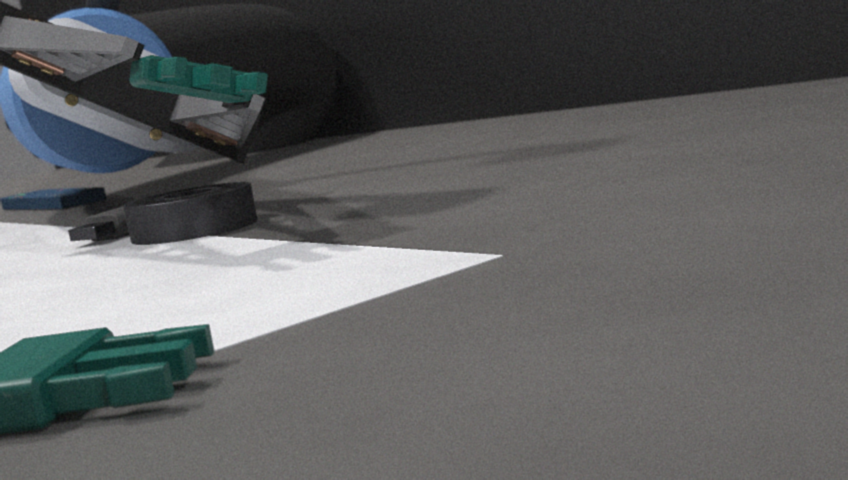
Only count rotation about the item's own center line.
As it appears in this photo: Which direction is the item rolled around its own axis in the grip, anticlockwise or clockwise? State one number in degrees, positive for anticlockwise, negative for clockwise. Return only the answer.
14
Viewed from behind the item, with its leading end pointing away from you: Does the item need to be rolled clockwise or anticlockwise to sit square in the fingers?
Anticlockwise
